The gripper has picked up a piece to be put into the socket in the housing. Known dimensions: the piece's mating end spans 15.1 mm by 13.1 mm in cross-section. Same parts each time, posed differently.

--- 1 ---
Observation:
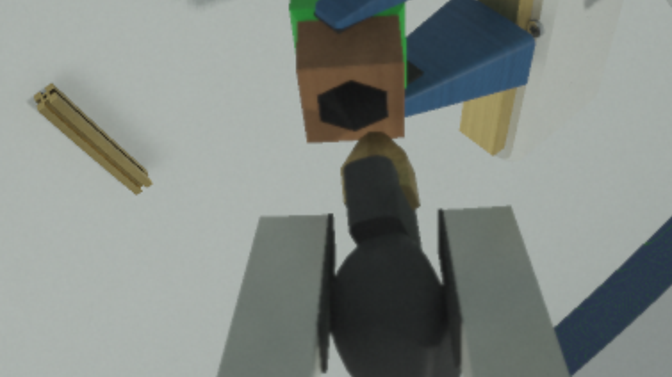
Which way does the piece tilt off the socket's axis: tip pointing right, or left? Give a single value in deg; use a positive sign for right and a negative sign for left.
-3
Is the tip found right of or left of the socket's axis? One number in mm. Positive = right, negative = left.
3.8
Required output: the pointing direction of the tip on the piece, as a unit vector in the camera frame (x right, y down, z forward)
[-0.07, -0.68, 0.73]

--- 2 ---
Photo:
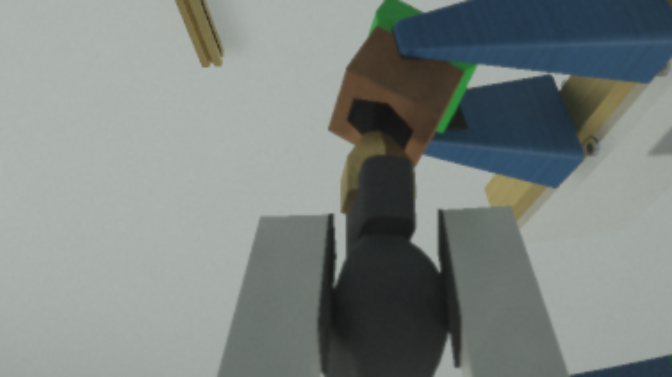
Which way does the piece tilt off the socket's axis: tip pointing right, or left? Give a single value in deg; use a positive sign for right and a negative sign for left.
-26
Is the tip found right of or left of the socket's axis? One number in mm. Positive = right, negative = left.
1.0
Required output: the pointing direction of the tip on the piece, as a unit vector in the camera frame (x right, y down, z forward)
[0.01, -0.68, 0.73]

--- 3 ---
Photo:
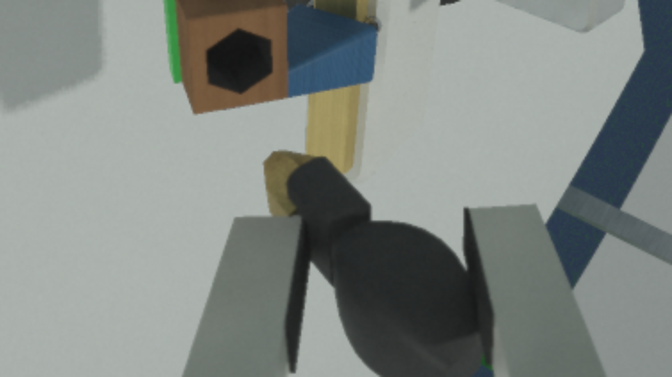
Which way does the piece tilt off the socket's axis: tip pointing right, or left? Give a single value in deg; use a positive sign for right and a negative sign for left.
-12
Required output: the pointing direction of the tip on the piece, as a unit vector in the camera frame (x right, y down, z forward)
[-0.57, -0.50, 0.65]
